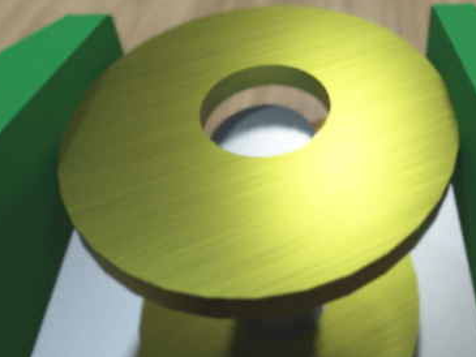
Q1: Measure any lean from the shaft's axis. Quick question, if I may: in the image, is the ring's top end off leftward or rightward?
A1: It is off 1.5° rightward.
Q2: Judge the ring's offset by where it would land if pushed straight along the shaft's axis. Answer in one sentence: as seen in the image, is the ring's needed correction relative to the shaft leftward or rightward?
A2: Its needed correction is leftward.
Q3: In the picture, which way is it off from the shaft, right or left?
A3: right
